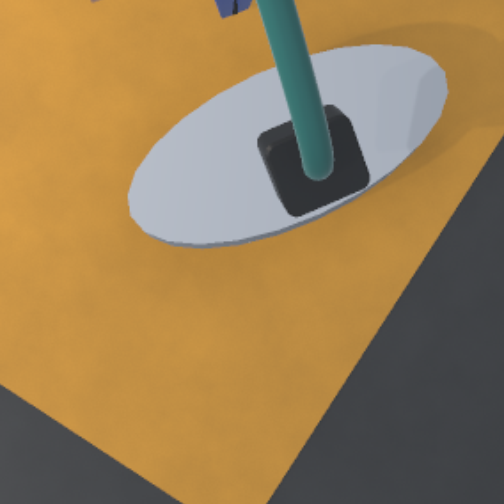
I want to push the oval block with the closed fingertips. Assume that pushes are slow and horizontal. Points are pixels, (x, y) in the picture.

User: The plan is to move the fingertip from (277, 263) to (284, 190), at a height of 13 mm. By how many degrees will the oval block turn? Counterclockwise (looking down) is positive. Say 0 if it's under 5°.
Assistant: 0
